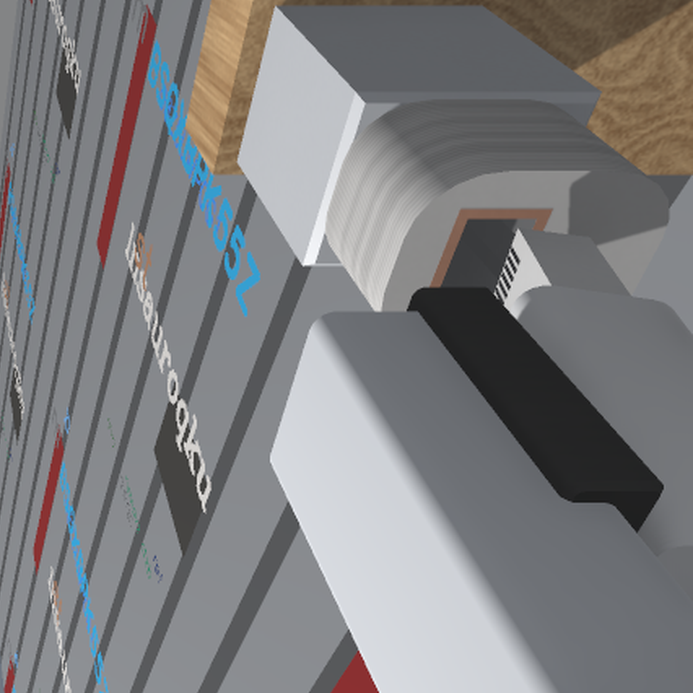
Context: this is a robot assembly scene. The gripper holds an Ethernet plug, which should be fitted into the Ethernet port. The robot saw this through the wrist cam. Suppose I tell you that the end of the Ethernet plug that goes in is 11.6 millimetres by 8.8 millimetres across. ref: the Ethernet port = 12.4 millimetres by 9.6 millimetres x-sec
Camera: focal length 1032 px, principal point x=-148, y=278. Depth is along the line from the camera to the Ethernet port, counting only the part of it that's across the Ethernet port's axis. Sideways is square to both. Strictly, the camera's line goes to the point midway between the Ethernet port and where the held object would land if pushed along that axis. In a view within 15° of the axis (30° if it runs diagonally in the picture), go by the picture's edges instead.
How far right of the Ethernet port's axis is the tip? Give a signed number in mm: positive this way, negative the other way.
2.9
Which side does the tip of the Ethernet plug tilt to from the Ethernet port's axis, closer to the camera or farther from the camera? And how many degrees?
farther, 17 degrees
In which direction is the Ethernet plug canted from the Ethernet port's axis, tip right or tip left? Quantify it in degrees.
right, 7 degrees
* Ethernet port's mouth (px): x=481, y=266
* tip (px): x=534, y=280
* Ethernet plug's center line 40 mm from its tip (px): x=671, y=528
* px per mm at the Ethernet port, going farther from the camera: 6.9
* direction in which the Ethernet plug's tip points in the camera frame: [0.30, -0.46, 0.84]
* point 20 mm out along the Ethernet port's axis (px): x=588, y=388
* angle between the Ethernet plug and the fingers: 18 degrees
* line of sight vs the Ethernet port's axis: 45 degrees
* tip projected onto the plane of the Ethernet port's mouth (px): x=518, y=263
